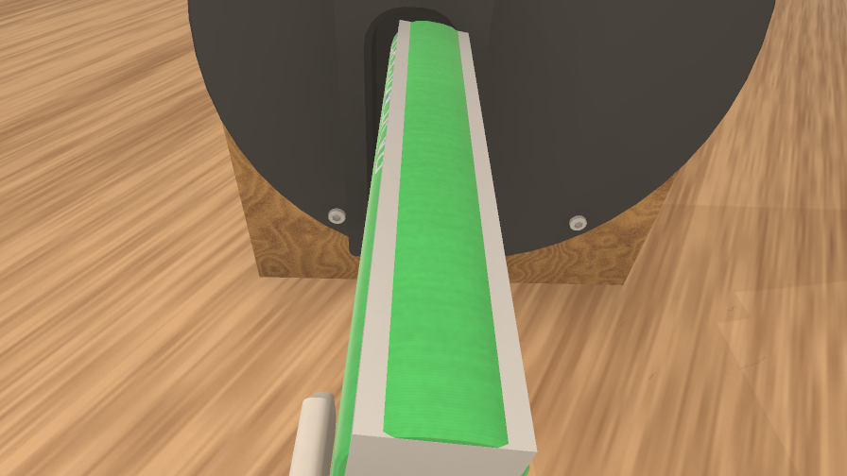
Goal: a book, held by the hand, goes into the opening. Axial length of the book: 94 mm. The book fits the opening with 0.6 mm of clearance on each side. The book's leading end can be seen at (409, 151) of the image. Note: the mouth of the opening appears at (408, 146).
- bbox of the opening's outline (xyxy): [371, 15, 452, 239]
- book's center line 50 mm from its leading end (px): (403, 297)
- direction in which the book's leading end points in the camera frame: [0.00, -0.66, 0.75]
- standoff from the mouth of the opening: 1.6 mm
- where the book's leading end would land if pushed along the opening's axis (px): (409, 147)
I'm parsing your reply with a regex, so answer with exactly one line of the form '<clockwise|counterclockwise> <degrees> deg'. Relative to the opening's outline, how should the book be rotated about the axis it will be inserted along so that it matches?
counterclockwise 7 deg
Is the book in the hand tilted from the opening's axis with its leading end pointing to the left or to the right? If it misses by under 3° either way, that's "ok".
ok
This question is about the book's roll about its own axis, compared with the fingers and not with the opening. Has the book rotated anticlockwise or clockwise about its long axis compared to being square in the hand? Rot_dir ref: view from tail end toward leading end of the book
clockwise
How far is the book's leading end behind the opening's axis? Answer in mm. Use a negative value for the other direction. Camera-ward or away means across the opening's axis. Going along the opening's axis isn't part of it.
0.1
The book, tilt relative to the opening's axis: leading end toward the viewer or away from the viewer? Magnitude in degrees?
away, 2°
